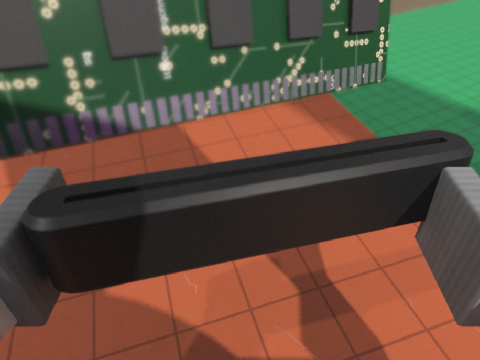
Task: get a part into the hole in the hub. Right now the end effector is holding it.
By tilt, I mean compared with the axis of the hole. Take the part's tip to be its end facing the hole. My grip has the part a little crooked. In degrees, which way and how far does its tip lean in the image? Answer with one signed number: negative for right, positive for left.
-3°
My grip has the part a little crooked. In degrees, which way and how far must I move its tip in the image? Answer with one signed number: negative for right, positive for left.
3°
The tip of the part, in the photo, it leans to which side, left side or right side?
right
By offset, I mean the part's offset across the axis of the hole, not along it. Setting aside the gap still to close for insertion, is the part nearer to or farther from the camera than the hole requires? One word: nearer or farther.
nearer
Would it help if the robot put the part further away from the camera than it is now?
Yes
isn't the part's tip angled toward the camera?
yes
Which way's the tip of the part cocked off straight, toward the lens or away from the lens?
Toward
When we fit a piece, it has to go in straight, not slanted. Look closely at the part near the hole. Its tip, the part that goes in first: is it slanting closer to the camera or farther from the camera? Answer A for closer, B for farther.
A
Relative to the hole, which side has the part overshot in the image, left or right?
Left
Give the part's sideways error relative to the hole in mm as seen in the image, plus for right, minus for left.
-8.6 mm
